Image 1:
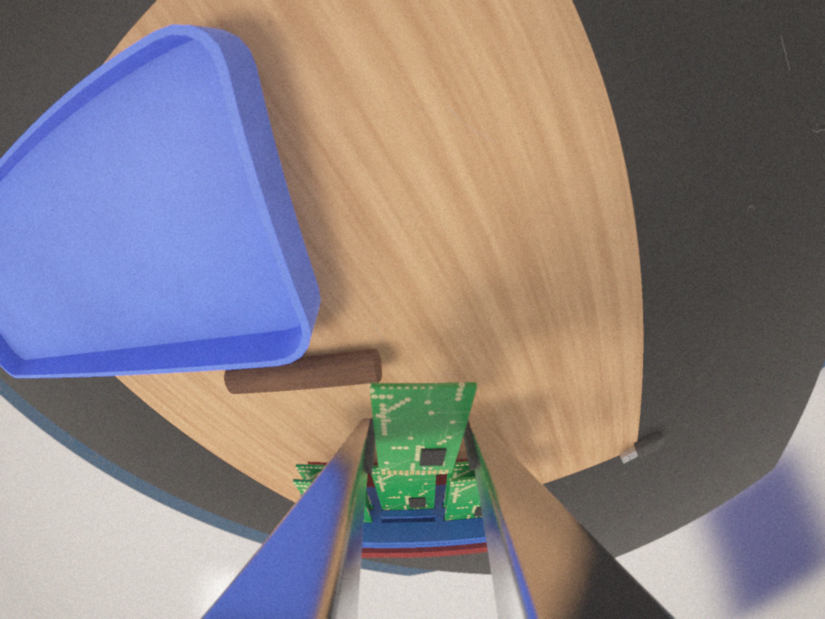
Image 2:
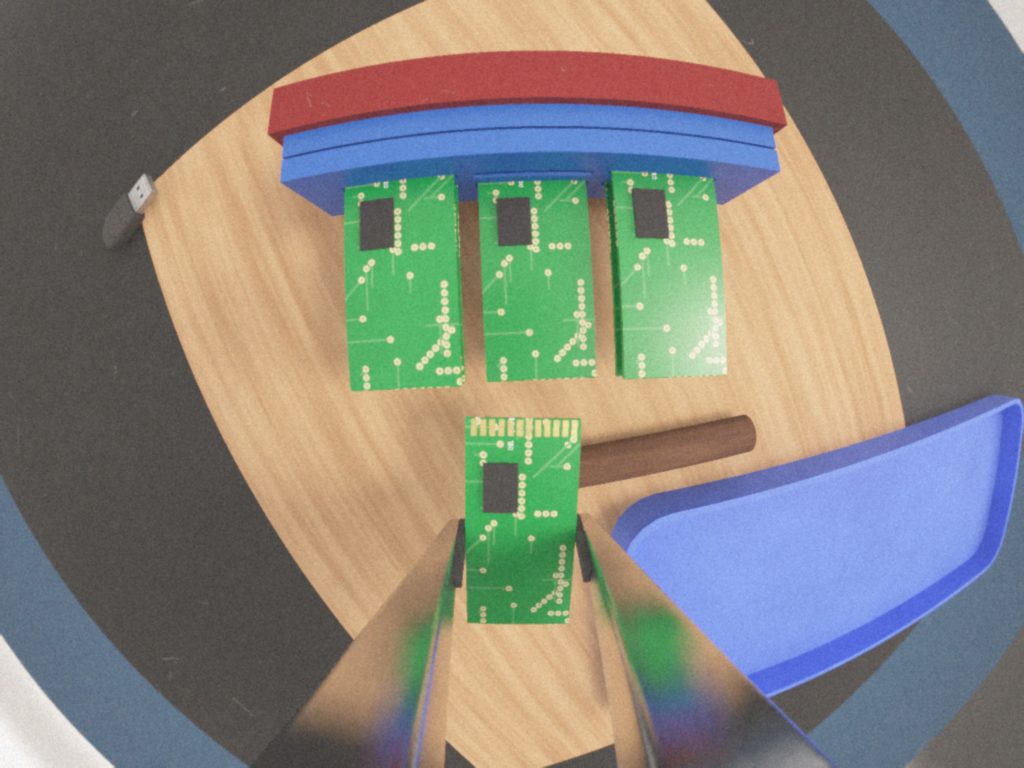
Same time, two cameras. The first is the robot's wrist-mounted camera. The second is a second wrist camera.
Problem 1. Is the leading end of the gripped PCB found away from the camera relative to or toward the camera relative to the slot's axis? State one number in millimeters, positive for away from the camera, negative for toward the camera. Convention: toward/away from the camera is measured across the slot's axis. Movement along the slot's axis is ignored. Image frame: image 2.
0.0
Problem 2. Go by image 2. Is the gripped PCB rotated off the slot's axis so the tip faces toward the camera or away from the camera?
away
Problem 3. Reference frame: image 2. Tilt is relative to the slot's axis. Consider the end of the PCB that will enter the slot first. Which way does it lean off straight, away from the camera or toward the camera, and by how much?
Away from the camera, 3.0°
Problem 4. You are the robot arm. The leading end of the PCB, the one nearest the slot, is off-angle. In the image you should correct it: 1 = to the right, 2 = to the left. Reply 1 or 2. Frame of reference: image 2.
2
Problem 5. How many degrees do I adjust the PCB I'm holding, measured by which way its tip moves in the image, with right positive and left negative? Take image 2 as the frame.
-3.3°
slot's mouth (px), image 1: (408, 519)
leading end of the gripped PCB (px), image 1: (415, 472)
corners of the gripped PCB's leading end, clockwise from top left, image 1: (379, 470), (450, 469), (451, 473), (379, 474)
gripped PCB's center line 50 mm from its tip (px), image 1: (423, 392)
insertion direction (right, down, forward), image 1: [0.04, 0.79, 0.62]
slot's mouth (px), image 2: (533, 173)
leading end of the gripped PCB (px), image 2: (523, 417)
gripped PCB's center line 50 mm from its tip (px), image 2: (518, 614)
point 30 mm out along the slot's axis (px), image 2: (540, 304)
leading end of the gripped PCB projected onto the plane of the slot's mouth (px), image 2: (512, 174)
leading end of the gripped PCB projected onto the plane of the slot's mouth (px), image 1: (418, 518)
